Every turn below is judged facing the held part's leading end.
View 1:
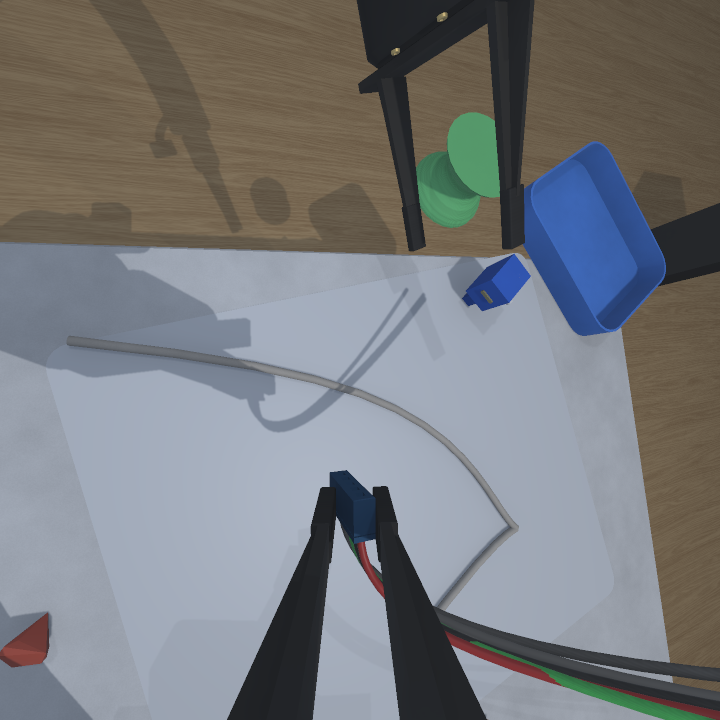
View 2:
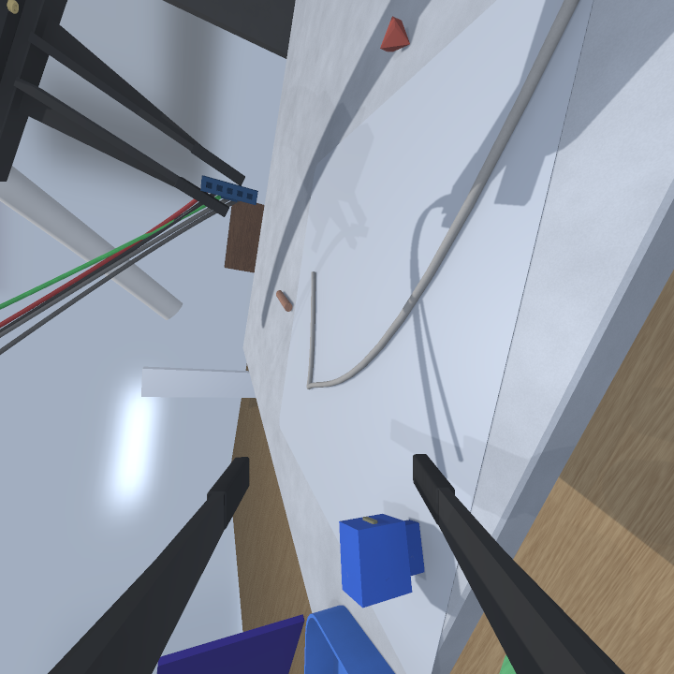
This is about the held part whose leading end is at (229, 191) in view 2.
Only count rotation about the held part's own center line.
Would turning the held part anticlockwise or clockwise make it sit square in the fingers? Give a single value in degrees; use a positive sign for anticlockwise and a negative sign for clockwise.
-19
